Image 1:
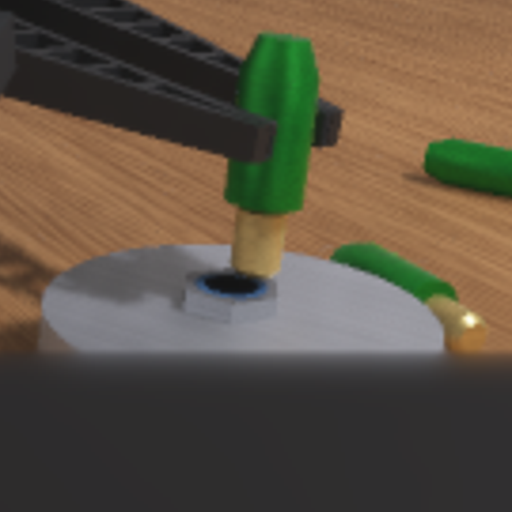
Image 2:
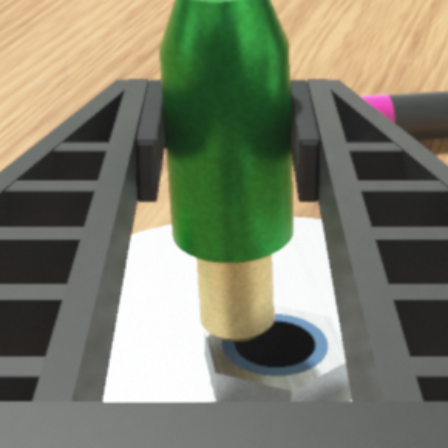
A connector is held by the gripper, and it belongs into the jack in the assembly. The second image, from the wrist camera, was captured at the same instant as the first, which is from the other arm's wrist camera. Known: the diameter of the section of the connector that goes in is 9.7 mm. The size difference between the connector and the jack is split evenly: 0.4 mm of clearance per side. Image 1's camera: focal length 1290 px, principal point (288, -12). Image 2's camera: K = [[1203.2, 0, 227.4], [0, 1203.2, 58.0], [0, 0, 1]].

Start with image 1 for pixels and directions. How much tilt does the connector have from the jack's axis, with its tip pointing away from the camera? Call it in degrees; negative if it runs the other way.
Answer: -2.6
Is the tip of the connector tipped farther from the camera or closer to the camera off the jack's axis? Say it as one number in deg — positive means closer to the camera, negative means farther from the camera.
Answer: 2.6
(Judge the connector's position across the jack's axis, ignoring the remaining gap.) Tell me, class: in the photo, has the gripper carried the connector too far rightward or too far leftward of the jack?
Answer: It has carried it too far rightward.
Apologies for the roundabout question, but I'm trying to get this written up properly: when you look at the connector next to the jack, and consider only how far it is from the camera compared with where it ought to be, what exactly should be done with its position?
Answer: Move it closer to the camera
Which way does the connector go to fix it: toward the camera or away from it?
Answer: Toward the camera, 3.0 mm.
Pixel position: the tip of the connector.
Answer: (254, 273)
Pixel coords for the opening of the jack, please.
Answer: (231, 285)
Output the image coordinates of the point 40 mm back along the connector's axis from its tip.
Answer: (280, 66)
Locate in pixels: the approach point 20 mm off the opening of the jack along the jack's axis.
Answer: (242, 182)
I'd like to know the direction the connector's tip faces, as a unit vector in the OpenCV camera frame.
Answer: [-0.13, 0.99, 0.07]
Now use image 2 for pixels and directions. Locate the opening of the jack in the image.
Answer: (275, 343)
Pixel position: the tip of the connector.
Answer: (237, 326)
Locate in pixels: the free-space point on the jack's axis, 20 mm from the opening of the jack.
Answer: (278, 204)
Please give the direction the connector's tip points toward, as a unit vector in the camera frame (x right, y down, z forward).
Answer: [0.04, 0.93, 0.37]
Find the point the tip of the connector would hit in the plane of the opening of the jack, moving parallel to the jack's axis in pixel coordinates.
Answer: (237, 336)
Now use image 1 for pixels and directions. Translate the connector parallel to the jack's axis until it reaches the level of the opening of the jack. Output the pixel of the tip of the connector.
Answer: (253, 281)
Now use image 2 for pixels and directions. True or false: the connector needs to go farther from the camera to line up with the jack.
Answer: False
